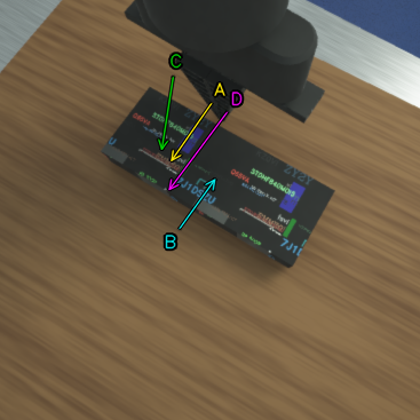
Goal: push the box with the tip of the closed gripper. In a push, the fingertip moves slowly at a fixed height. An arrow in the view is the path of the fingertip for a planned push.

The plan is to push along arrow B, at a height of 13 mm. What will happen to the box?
It slides along with almost no turn.

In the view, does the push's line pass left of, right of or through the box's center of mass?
Through it

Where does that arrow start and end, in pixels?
From (179, 228) to (214, 179)
